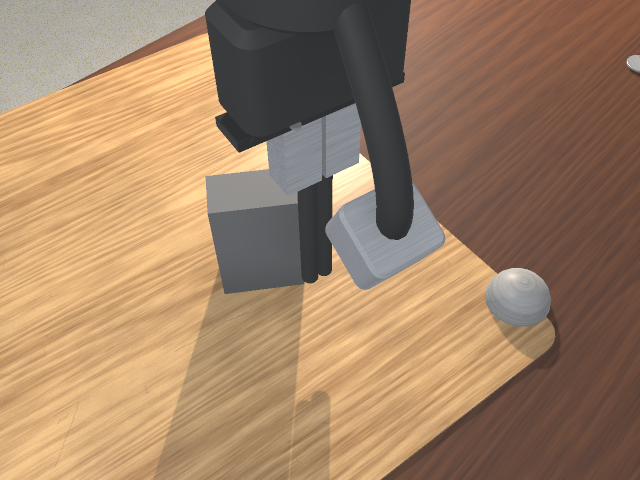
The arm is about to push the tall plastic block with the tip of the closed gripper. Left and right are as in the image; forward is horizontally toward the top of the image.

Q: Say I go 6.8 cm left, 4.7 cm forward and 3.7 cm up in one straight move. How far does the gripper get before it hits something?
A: About 1.8 cm
